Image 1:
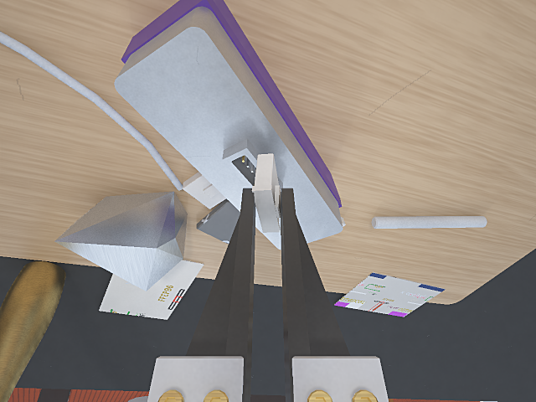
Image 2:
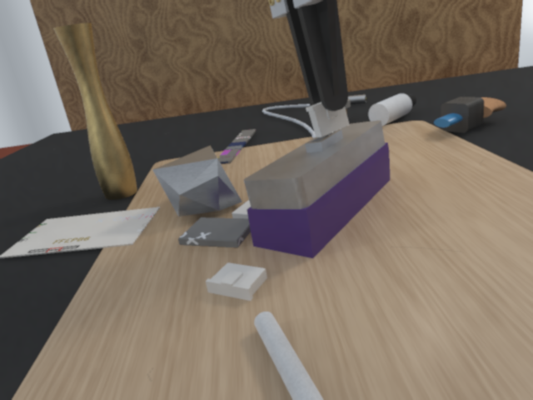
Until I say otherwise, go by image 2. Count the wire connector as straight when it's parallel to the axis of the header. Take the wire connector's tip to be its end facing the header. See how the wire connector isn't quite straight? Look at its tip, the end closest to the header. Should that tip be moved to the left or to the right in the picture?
Left

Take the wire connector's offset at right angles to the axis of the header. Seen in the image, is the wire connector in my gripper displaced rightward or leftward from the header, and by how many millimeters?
Rightward, 6 mm

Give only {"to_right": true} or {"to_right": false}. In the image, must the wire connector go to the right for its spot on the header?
{"to_right": false}

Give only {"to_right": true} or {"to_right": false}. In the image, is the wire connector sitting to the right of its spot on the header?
{"to_right": true}

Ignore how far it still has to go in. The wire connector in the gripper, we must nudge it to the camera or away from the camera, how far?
Away from the camera, 3 mm.

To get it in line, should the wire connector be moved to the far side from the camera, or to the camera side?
To the far side from the camera, 3 mm.
